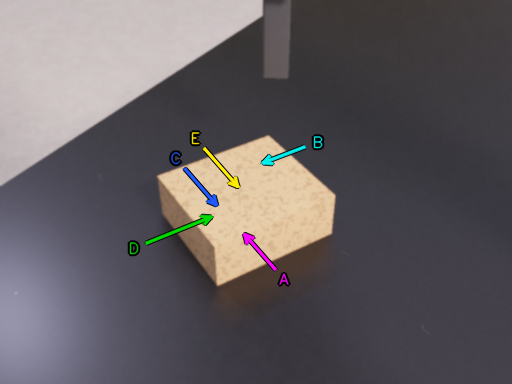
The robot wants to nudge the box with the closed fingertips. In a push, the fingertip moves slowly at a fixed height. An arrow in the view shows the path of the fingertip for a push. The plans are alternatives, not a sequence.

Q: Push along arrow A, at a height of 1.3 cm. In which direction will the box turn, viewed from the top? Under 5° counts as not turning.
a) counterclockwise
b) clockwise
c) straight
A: b

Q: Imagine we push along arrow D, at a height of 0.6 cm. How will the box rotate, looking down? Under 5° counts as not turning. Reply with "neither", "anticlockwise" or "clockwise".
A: clockwise

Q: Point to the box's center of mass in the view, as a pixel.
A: [244, 204]
